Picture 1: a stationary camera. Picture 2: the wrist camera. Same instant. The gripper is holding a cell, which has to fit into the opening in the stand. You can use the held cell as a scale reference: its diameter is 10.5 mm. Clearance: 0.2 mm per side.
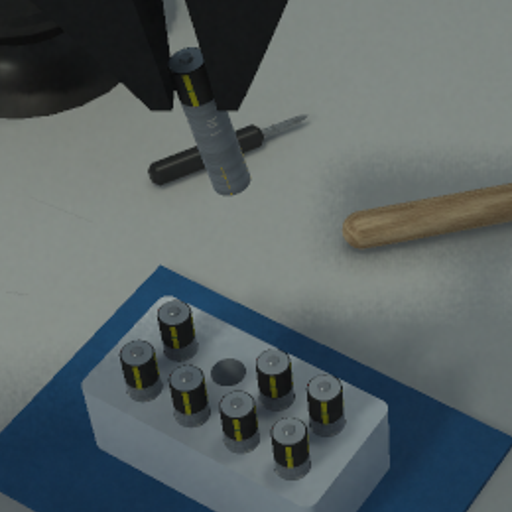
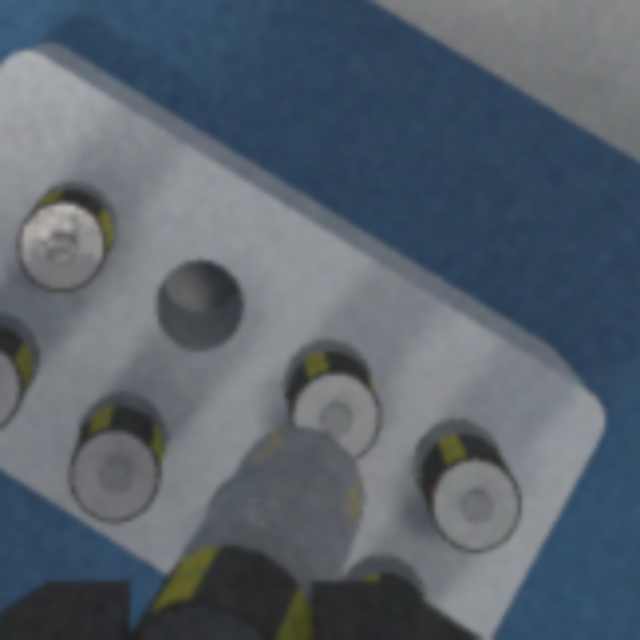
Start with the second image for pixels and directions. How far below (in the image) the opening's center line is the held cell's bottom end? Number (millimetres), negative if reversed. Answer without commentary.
0

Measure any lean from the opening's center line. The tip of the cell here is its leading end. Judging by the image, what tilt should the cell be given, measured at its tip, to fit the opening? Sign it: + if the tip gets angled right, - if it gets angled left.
-10°

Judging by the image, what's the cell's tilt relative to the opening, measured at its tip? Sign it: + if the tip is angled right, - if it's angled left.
10°
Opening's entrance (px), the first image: x=228, y=372
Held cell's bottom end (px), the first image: x=232, y=182
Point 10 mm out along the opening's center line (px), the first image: x=225, y=352
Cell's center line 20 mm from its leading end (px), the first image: x=212, y=129
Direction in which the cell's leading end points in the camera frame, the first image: [0.17, 0.64, 0.75]
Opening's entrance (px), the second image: x=199, y=305
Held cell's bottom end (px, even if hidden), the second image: x=299, y=493
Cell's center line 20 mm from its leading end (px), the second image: x=262, y=569
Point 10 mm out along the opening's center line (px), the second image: x=198, y=320
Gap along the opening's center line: 84 mm
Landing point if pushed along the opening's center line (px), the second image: x=272, y=309
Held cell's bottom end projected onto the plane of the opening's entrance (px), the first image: x=257, y=373
